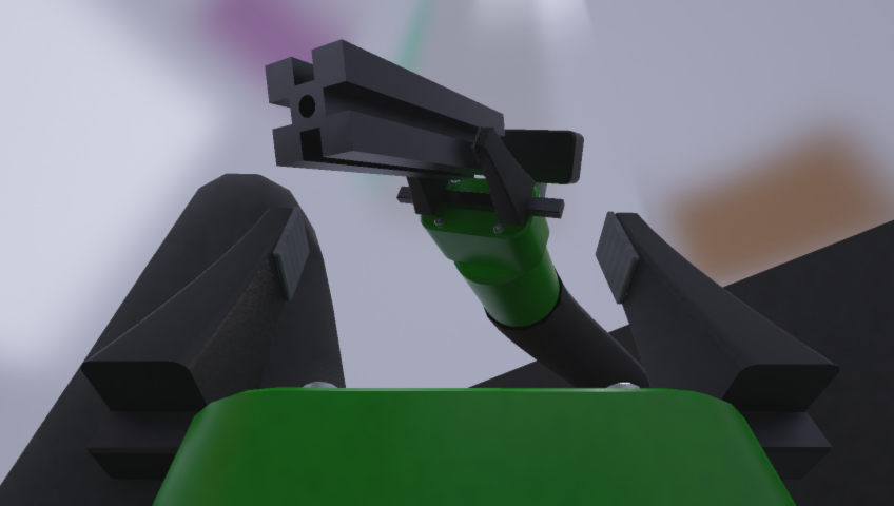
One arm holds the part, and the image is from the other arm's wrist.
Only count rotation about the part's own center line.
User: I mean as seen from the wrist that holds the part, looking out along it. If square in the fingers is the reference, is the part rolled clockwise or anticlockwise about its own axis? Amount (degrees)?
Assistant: clockwise, 10.5 degrees
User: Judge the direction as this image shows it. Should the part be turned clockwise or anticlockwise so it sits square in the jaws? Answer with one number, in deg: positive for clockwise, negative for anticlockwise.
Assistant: +10.5
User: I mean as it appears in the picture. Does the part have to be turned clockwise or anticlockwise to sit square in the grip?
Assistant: clockwise
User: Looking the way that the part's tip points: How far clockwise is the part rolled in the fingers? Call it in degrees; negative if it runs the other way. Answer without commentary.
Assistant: +10.5
